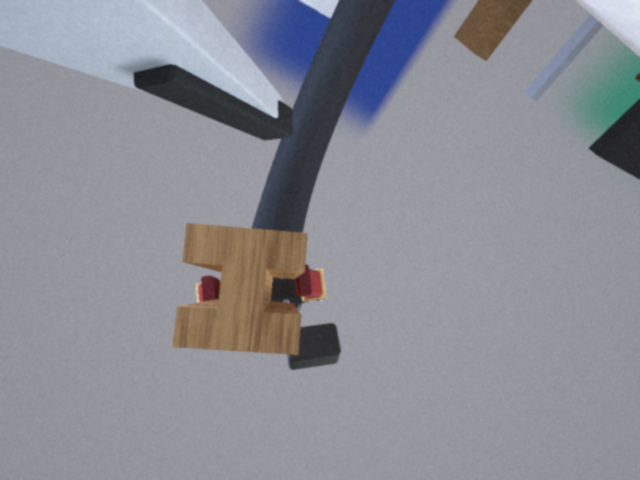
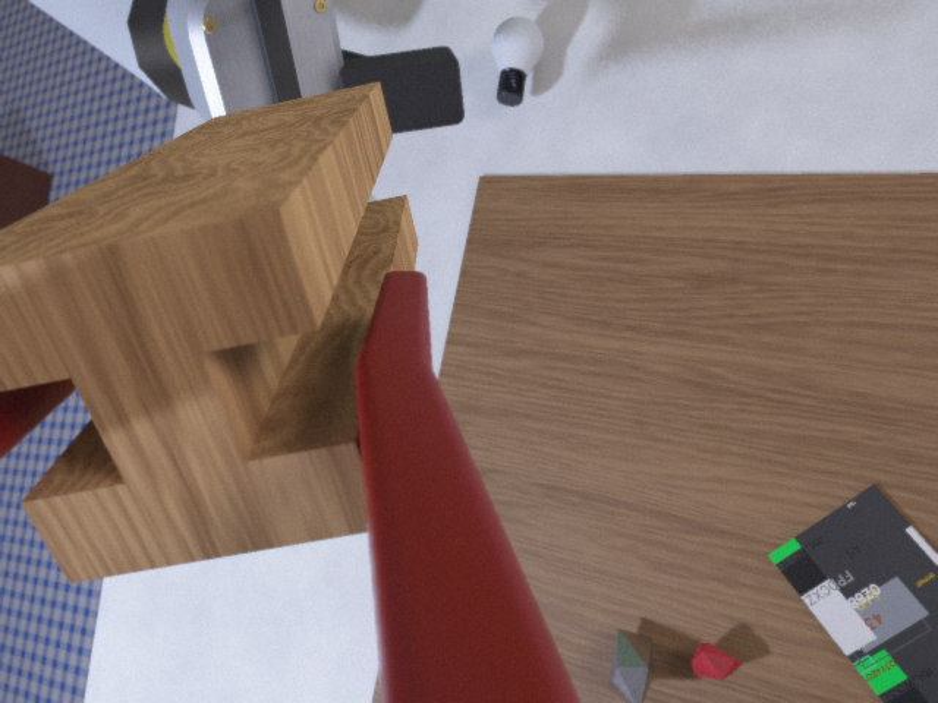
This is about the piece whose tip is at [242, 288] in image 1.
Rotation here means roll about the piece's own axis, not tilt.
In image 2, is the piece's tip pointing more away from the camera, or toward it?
Away
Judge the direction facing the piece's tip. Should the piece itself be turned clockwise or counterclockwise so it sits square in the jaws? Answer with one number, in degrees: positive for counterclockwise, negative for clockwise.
+11
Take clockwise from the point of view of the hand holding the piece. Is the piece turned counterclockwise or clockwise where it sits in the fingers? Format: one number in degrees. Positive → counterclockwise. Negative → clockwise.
+11
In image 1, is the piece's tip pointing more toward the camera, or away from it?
Toward
